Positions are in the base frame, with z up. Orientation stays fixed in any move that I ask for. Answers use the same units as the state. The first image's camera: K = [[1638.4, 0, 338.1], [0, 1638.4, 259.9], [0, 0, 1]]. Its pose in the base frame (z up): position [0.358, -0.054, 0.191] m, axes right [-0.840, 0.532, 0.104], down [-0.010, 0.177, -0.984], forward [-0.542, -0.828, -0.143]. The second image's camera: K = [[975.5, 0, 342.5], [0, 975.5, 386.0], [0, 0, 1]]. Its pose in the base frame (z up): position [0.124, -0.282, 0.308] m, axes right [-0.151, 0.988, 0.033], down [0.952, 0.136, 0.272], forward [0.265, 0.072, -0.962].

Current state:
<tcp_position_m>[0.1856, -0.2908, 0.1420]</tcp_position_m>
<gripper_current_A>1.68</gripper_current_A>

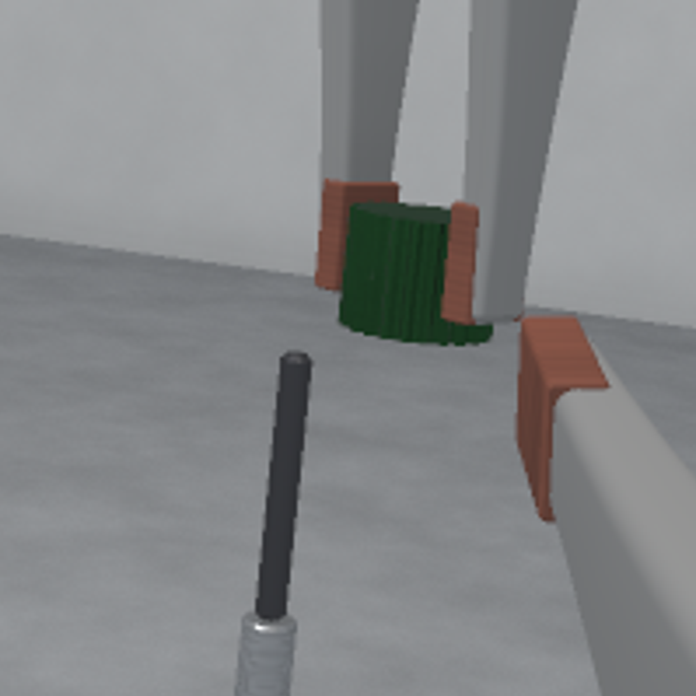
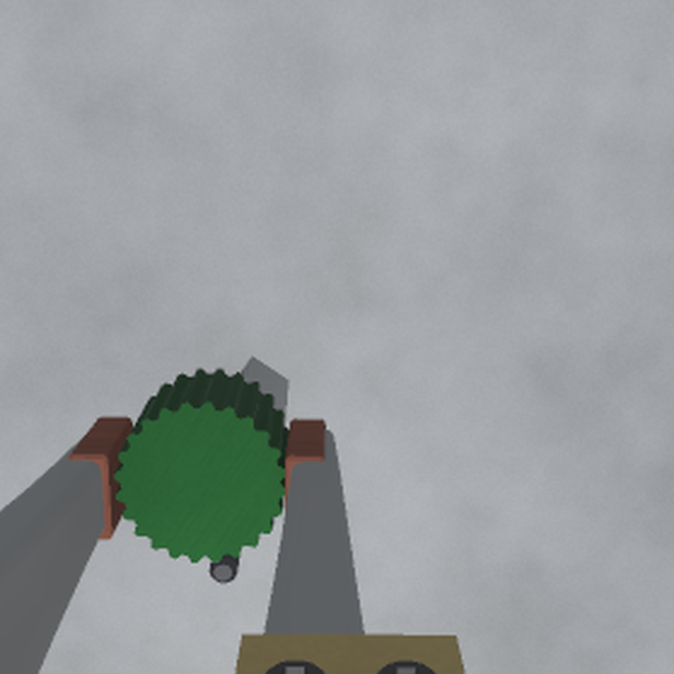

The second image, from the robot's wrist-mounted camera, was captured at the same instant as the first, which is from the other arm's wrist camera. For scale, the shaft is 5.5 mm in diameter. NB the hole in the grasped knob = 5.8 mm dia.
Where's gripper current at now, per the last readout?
1.68 A
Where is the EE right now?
[0.1856, -0.2908, 0.1420]
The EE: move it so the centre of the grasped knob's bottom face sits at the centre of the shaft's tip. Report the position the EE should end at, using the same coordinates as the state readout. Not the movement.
[0.2131, -0.2860, 0.1392]
